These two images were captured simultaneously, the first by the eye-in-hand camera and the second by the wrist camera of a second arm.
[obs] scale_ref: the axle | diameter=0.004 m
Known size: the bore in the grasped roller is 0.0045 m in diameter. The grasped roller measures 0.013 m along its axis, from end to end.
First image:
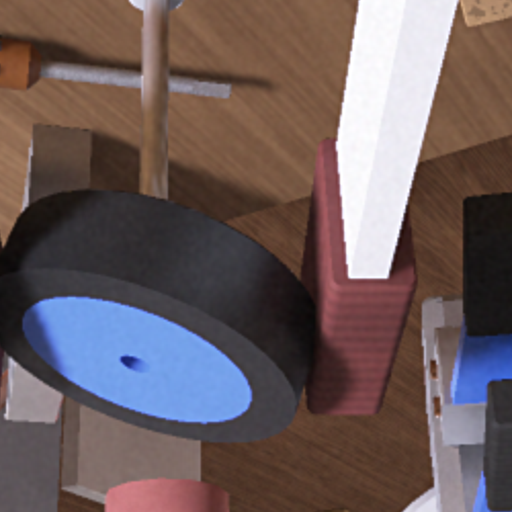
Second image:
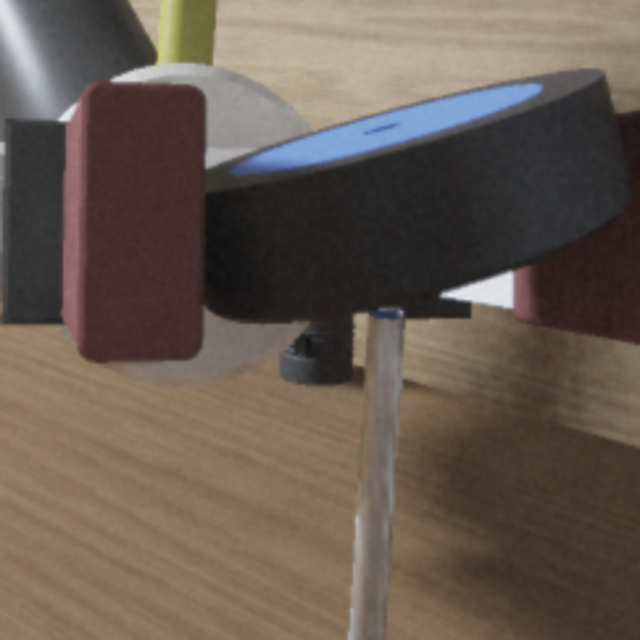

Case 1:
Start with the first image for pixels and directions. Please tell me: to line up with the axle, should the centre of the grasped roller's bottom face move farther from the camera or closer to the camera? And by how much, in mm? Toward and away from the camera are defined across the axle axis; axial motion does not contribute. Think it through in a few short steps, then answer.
The first image: leading end at (166, 285), axle at (152, 231)
The second image: leading end at (416, 247), axle at (387, 308)
Let g be the gap along the axis, d the offset away from the first image's camera, and s the offset to the right in the first image
s ≈ 2.0 mm
In the first image it looks 7.6 mm out along the axis: 0.88 g + 0.47 d = 7.6
In the second image it looks 6.5 mm out along the axis: 0.98 g - 0.21 d + 0.07 s = 6.5
Solving: g = 7.1 mm, d = 2.9 mm
=> 2.9 mm closer
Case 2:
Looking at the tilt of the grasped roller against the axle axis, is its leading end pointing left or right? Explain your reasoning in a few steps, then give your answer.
Leading end at (166, 285)
10 mm back along its center line: (142, 346)
If it were straight, that would be at (165, 351)
The difference has a component of 22.9 px left
At about 7.3 px/mm, that's 22.9 / 7.3 = 3.1 mm
Its tail end leans asin(3.1 / 10) = 18° that way, so its leading end points right
=> right
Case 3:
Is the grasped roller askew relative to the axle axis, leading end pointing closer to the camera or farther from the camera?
farther
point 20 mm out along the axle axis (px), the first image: (150, 363)
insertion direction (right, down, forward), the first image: [0.00, -0.92, 0.39]
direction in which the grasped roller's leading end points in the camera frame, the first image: [0.31, -0.84, 0.44]
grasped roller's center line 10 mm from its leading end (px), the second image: (391, 155)
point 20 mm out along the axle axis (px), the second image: (398, 121)
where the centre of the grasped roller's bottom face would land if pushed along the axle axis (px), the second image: (412, 314)
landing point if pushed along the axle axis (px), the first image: (166, 240)
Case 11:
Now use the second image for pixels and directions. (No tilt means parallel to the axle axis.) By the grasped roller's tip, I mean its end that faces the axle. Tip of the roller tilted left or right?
Right
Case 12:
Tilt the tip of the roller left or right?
Left
